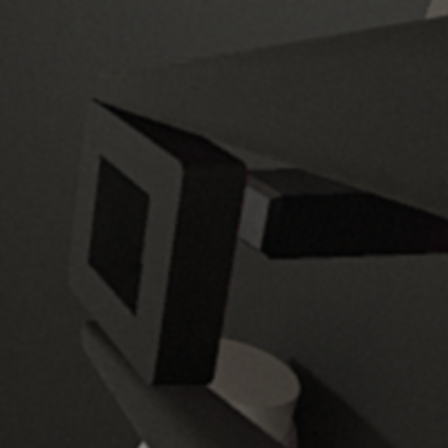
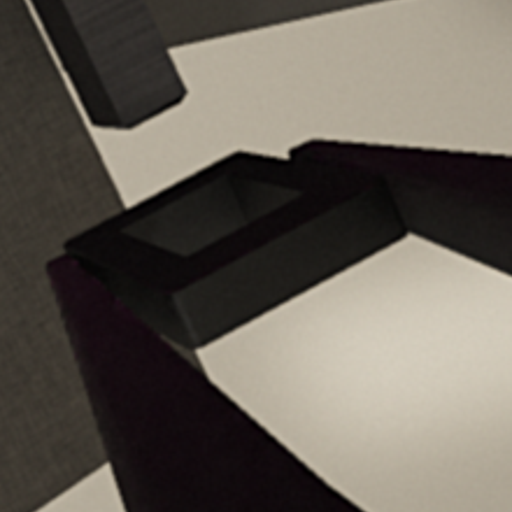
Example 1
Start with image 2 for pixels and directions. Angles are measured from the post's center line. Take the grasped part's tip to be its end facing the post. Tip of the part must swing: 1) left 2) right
1
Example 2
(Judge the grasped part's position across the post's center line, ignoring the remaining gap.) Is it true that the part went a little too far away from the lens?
No
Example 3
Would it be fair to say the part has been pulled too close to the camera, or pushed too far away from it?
pulled
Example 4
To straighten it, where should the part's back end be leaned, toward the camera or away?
It should be leaned toward the camera.
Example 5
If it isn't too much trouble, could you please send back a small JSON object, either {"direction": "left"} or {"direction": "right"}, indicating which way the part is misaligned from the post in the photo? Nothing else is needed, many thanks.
{"direction": "right"}
